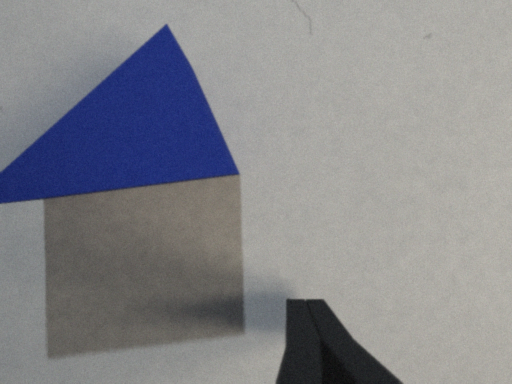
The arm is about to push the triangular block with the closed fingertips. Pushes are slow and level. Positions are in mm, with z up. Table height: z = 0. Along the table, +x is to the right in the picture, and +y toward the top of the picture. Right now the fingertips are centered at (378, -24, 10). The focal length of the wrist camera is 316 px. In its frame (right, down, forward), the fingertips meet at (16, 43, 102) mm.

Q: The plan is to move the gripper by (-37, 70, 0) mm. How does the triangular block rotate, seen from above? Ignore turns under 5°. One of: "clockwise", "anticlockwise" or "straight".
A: anticlockwise

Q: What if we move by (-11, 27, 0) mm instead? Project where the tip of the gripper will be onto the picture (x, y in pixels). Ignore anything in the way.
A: (271, 241)

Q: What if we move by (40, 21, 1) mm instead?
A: (431, 261)
